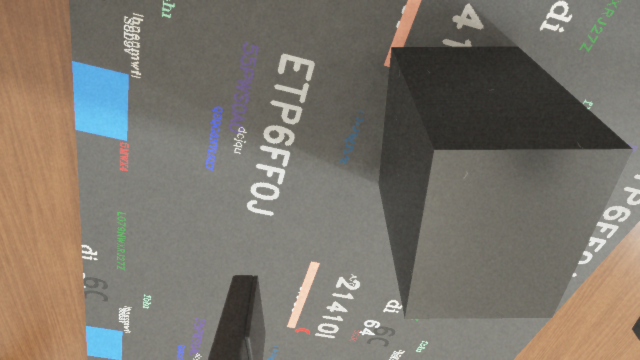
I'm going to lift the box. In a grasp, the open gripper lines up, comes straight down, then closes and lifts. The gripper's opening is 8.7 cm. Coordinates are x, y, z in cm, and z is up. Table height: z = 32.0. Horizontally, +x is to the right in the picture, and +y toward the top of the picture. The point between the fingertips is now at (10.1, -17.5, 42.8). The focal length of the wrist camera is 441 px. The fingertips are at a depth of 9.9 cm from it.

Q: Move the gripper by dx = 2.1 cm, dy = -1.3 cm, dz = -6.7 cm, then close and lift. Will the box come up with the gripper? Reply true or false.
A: true
